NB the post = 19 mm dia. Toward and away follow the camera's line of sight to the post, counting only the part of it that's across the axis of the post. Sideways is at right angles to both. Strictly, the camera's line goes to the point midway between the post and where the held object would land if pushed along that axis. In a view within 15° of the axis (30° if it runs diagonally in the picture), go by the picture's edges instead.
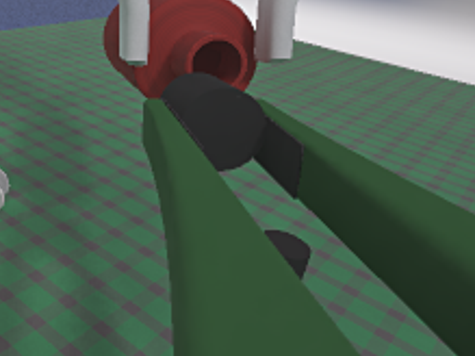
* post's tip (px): (216, 65)
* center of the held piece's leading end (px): (194, 108)
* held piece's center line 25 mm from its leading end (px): (220, 128)
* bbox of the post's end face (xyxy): [186, 34, 247, 94]
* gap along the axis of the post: 0.4 mm
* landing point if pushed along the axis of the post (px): (194, 107)
